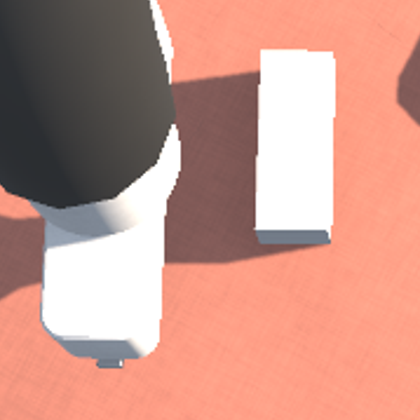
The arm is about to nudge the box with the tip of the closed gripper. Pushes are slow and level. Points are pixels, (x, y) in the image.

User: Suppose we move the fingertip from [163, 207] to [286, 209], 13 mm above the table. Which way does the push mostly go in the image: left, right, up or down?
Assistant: right

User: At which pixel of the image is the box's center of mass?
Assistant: [296, 147]

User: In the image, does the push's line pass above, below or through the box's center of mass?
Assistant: Below it

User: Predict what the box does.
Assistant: It slides, and turns counterclockwise by about 20° (seen from above).
